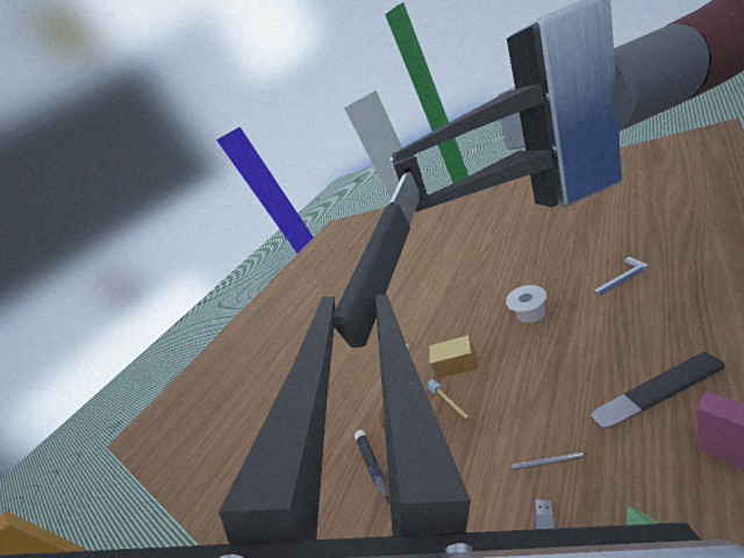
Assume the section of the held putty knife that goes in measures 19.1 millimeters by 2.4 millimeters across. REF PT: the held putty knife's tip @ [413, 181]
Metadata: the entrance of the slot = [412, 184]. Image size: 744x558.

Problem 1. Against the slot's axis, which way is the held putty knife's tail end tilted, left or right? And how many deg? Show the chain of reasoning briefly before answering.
Tip at [413, 181]
50 mm back along its center line: [392, 231]
If it were straight, that would be at [428, 199]
The difference has a component of 32.9 px left
At about 1.98 px/mm, that's 32.9 / 1.98 = 16.6 mm
Its tail end leans asin(16.6 / 50) = 19° that way, so its tip points right
Final answer: Left, 19°

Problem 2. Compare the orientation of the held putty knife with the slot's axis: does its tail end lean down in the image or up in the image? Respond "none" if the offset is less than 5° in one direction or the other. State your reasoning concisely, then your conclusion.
Tip at [413, 181]
50 mm back along its center line: [392, 231]
If it were straight, that would be at [428, 199]
The difference has a component of 34.8 px down in the image
At about 1.95 px/mm, that's 34.8 / 1.95 = 17.8 mm
Its tail end leans asin(17.8 / 50) = 21° that way, so its tip points up in the image
Final answer: Down

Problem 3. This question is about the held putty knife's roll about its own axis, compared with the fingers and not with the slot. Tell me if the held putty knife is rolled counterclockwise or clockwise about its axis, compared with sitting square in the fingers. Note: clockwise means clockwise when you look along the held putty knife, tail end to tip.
Counterclockwise

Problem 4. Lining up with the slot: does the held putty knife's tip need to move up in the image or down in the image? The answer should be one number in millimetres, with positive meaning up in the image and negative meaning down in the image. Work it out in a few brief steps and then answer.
Tip at [413, 181], slot at [412, 184]
Gap along the axis ≈ 7.1 mm
Pushed straight in, it lands at [412, 179]
Its miss has a component of 4.7 px up in the image
Scale that way ≈ 1.61 px/mm
Offset = 4.7 / 1.61 = 2.9 mm
Final answer: -2.9
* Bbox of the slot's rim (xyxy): [403, 166, 421, 202]
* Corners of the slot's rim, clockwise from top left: [403, 169], [411, 166], [421, 199], [414, 202]
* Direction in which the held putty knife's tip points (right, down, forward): [0.30, -0.70, 0.65]
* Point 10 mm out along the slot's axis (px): [415, 187]
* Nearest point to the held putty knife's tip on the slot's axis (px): [414, 186]
